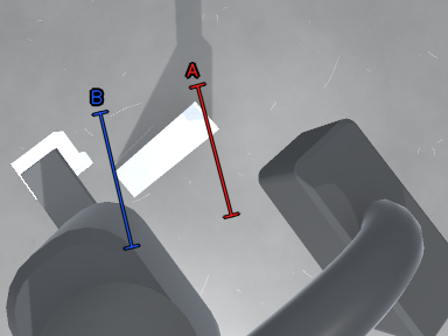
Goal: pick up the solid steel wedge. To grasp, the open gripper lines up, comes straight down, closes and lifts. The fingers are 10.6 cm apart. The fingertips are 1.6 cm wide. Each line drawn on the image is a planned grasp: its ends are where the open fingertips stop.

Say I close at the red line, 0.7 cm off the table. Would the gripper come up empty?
No
